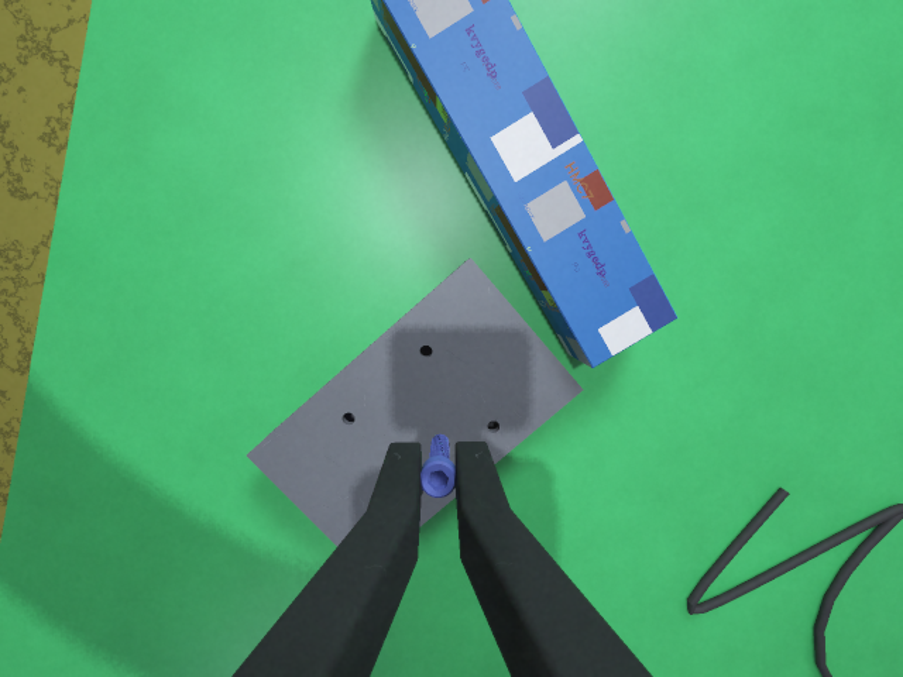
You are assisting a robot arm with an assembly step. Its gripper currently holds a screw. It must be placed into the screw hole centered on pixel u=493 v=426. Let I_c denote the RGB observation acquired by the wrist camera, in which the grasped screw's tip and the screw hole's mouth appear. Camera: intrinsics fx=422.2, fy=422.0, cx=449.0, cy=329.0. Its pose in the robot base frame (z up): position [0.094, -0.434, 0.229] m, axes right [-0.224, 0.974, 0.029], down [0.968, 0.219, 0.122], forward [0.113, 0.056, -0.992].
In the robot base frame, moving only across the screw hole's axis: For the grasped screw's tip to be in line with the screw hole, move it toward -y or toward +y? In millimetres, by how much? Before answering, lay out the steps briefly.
Move to the right ≈ 22.1 mm, along [-0.43, 0.90, 0.00]
Move further from the camera ≈ 26.1 mm, along [0.90, 0.43, 0.00]
y: 22.1 × 0.9 + 26.1 × 0.43 = 31.1 mm
Answer: +y, 31.1 mm
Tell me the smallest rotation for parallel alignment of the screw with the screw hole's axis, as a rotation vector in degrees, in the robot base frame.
[-3, 6, 0]
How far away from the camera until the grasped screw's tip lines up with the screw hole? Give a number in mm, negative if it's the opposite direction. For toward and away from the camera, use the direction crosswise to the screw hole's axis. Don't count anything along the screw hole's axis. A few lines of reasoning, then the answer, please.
Leading end at (440, 442), screw hole at (493, 426)
Gap along the axis ≈ 70.8 mm
Pushed straight in, it lands at (439, 387)
Its miss has a component of 50.6 px nearer to the camera
Scale that way ≈ 1.94 px/mm
Offset = 50.6 / 1.94 = 26.1 mm
Answer: 26.1
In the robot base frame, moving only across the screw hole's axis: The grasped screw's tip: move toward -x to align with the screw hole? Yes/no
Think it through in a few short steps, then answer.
Move to the right ≈ 22.1 mm, along [-0.43, 0.90, 0.00]
Move further from the camera ≈ 26.1 mm, along [0.90, 0.43, 0.00]
x: 22.1 × -0.43 + 26.1 × 0.9 = 14.0 mm
Answer: no
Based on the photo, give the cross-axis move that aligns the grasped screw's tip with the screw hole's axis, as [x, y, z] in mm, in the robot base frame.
[14.0, 31.2, 0.0]
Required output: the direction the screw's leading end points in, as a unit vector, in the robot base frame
[0.11, 0.05, -0.99]
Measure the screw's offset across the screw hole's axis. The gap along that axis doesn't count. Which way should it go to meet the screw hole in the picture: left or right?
Right
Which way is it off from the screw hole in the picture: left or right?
Left
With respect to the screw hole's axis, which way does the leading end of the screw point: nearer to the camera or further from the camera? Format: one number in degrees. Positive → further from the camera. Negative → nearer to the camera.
7
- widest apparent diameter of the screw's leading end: 18 px
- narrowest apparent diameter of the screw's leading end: 17 px
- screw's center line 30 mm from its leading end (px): (438, 474)
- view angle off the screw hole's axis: 21°
